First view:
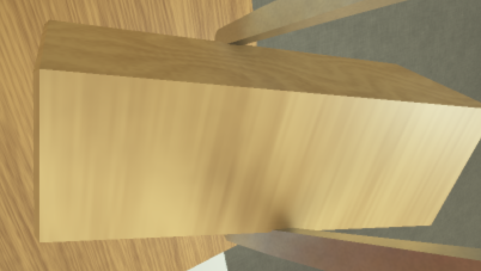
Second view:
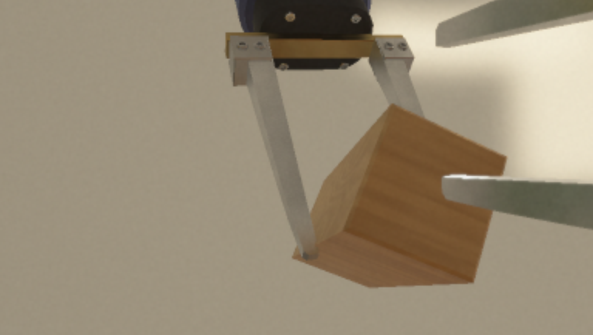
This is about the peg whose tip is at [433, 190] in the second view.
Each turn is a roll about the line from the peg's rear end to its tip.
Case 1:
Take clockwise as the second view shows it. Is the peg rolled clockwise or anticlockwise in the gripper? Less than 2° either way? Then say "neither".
Clockwise
